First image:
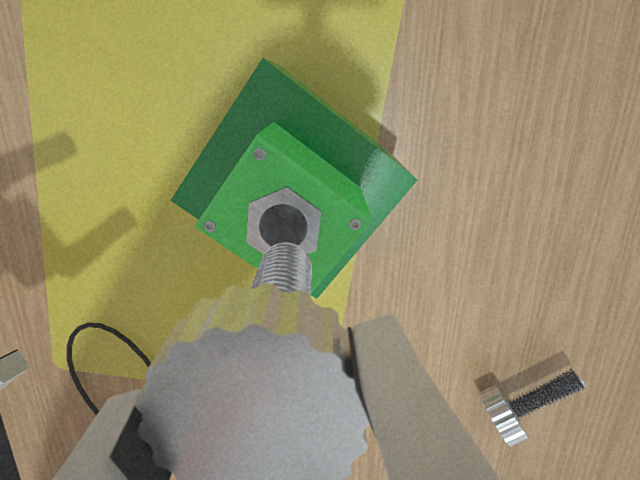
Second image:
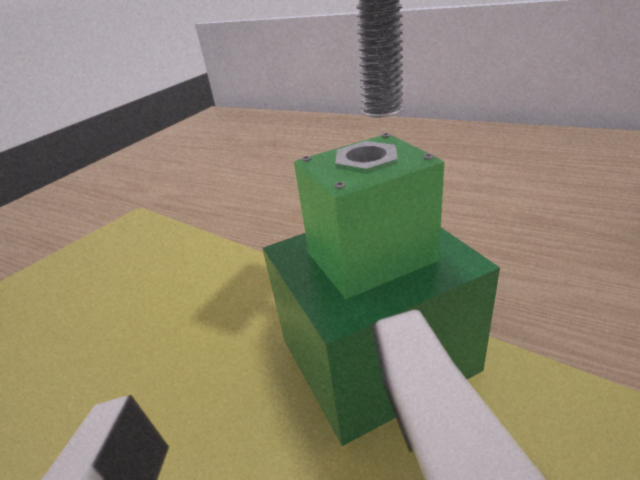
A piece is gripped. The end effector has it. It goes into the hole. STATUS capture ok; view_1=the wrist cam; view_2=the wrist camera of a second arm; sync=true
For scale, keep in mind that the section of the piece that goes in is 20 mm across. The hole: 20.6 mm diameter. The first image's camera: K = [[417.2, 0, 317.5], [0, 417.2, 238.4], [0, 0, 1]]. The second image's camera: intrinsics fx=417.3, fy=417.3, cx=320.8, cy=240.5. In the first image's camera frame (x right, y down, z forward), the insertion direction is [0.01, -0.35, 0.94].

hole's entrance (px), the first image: (283,227)
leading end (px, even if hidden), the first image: (286,265)
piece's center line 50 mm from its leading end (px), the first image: (270,341)
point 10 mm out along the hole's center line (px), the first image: (281,235)
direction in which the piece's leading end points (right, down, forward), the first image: [0.01, -0.35, 0.94]
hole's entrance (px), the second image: (366,153)
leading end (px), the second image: (382,111)
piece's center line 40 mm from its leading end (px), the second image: (379,16)
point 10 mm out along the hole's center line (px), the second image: (365,134)
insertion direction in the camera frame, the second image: [0.11, 0.82, 0.56]
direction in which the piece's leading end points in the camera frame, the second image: [0.11, 0.82, 0.56]
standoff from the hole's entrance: 21 mm
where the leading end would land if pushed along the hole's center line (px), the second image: (383,153)
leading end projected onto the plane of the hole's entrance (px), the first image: (290,245)
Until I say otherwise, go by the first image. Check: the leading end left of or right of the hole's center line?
right
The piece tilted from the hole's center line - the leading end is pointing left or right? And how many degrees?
0°
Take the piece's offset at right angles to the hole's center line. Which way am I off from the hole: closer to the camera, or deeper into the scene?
Deeper into the scene.
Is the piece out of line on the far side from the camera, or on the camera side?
On the far side from the camera, 7 mm.
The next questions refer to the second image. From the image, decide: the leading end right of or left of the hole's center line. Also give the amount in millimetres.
right, 9 mm
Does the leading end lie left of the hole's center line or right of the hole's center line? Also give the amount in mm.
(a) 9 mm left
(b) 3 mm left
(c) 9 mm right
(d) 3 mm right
c
